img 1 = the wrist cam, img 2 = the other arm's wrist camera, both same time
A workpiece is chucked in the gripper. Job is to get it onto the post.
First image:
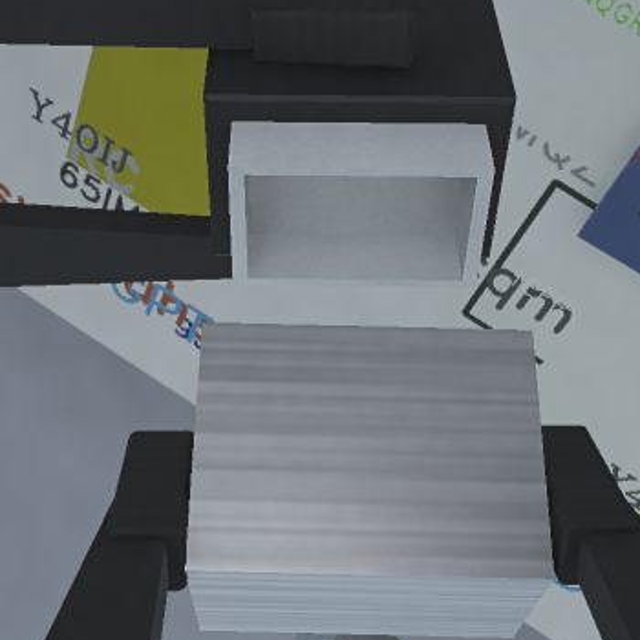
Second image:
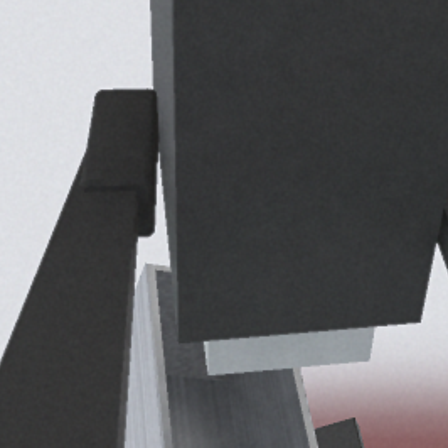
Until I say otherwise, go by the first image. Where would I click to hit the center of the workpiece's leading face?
(361, 372)
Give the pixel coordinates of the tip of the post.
(357, 230)
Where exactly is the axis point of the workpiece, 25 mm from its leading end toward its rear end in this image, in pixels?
(362, 575)
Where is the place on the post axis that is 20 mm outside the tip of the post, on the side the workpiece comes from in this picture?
(363, 334)
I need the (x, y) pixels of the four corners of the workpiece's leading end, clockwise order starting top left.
(202, 320), (532, 328), (497, 417), (213, 410)
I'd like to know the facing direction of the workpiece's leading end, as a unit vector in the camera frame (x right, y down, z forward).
[0.02, -0.89, 0.45]
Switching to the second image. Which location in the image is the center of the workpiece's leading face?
(230, 368)
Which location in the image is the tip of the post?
(267, 259)
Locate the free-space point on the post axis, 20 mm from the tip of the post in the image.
(261, 357)
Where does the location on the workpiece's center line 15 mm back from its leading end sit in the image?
(199, 432)
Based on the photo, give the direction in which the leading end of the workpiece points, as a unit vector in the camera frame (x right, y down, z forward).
[0.30, -0.80, -0.53]
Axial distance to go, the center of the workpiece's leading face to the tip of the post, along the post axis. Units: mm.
21.9 mm
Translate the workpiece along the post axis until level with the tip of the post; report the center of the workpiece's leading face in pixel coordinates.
(233, 262)
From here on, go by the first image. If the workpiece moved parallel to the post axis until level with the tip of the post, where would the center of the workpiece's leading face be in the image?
(355, 256)
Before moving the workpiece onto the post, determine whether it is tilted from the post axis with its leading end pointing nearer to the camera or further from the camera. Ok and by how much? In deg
Nearer, 17.1 degrees
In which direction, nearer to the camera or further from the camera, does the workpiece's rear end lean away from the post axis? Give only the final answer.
Further
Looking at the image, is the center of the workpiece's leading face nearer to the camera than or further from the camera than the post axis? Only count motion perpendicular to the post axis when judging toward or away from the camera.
Further
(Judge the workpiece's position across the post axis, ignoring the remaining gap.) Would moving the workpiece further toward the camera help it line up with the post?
Yes
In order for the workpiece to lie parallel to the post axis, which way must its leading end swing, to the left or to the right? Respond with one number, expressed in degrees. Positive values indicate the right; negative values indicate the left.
-2.2
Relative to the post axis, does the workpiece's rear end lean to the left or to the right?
Left
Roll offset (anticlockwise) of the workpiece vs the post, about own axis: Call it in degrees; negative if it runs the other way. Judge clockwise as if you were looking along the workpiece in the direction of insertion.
-0.4
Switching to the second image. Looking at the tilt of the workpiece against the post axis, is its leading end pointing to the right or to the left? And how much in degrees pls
Right, 16.8 degrees
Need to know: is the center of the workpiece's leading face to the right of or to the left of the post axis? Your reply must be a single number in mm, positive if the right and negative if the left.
-4.3
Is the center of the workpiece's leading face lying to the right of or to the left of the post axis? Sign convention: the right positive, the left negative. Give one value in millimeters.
-4.3
